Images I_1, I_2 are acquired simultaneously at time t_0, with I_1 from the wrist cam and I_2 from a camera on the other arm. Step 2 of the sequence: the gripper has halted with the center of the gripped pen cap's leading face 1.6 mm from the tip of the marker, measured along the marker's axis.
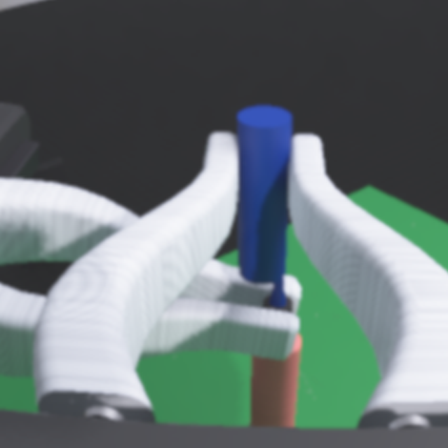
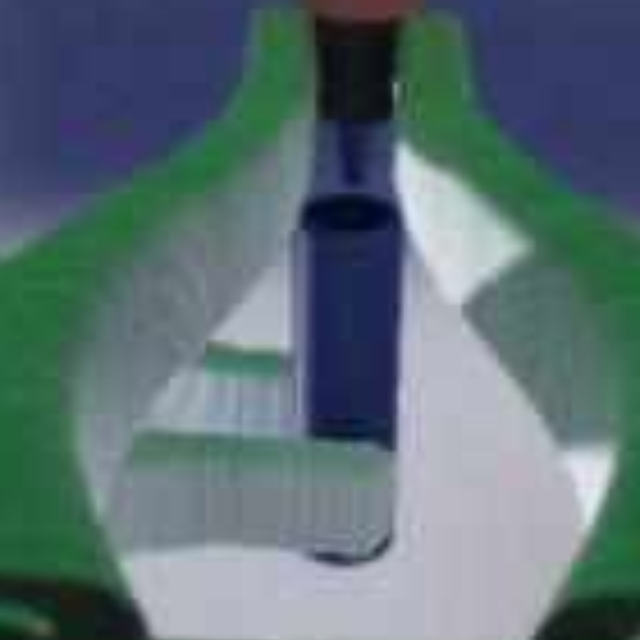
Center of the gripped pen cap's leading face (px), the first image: x=262, y=271
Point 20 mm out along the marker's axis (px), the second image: x=348, y=350
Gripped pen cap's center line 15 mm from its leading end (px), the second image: x=346, y=343
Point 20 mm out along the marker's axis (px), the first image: x=282, y=205
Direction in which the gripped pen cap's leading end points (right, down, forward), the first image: [0.00, 0.88, 0.47]
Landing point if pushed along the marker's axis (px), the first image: x=261, y=277
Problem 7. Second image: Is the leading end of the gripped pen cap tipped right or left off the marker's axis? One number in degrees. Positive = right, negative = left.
-0.3
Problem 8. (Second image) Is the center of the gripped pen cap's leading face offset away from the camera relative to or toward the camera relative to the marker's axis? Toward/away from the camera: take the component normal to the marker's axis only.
Toward
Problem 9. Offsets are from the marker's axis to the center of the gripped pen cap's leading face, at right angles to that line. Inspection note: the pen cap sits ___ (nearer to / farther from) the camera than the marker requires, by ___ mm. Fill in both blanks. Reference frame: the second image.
Nearer to, 4 mm
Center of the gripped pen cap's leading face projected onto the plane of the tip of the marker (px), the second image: x=349, y=199
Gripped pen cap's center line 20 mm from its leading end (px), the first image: x=263, y=199
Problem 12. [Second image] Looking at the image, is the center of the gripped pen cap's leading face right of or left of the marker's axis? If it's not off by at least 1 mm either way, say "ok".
ok
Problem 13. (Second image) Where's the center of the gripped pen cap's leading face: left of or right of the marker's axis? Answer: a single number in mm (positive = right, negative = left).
0
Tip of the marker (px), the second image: x=352, y=183
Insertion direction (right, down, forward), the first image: [-0.01, 0.88, 0.48]
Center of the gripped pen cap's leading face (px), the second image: x=349, y=213
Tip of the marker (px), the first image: x=279, y=277
